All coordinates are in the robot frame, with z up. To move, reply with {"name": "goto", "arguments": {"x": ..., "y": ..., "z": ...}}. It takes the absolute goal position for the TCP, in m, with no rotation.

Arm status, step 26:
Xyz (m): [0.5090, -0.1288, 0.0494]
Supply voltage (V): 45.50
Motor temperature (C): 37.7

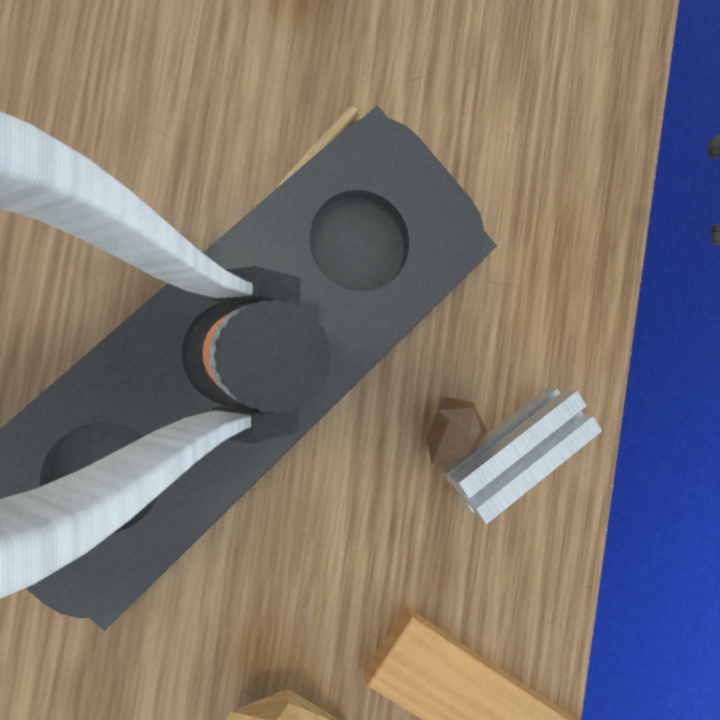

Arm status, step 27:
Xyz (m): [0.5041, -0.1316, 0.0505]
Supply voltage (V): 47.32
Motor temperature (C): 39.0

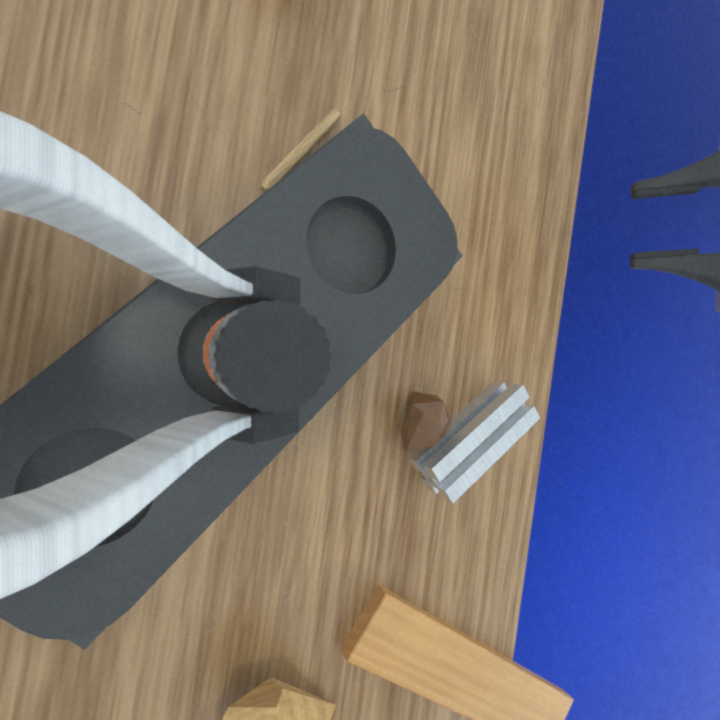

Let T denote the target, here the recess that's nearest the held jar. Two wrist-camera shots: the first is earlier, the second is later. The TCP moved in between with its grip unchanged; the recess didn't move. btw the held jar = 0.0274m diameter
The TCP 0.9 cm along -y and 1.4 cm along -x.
{"name": "goto", "arguments": {"x": 0.4901, "y": -0.1406, "z": 0.0505}}
